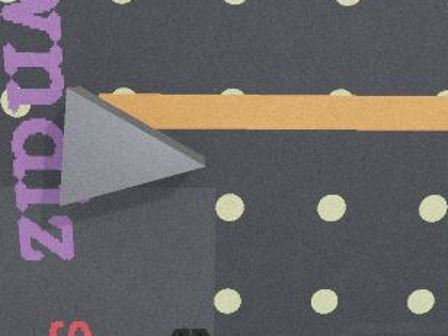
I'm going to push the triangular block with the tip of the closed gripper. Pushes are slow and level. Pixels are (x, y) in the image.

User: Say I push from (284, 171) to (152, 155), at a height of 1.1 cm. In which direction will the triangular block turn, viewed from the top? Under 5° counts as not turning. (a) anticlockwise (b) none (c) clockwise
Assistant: b
